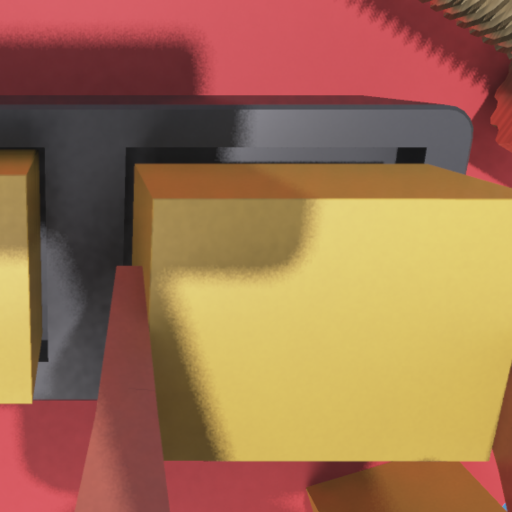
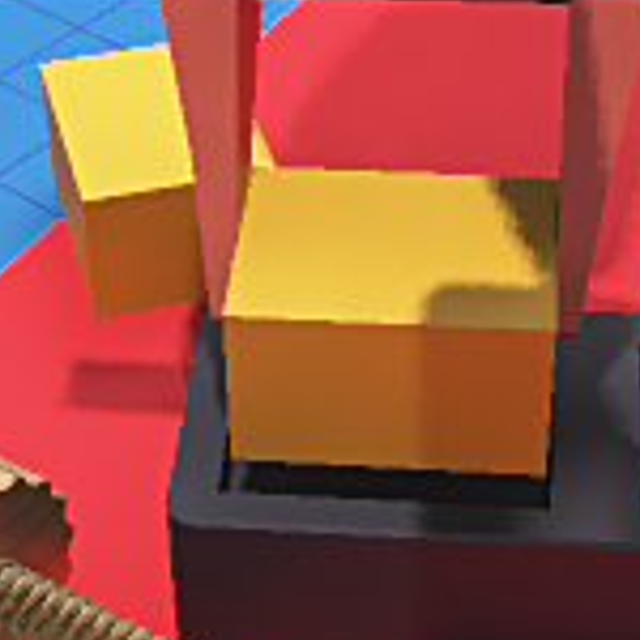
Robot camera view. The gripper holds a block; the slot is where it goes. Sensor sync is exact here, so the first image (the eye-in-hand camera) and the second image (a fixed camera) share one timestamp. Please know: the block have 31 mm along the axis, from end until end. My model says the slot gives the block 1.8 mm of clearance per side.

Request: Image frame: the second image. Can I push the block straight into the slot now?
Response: Yes. It's lined up and straight, so push it straight in.
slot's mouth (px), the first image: (265, 260)
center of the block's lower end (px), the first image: (270, 271)
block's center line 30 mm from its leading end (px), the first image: (330, 337)
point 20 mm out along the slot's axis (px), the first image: (299, 296)
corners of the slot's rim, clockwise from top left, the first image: (125, 147), (427, 147), (391, 362), (121, 362)
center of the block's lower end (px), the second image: (395, 388)
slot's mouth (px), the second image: (391, 413)
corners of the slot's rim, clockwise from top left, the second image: (247, 325), (554, 339), (550, 509), (217, 491)
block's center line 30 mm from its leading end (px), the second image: (396, 248)
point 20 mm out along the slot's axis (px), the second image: (392, 323)
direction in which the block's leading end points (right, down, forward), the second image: [0.03, 0.74, 0.67]
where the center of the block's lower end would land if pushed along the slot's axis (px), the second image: (394, 411)
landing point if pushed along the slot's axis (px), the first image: (262, 262)
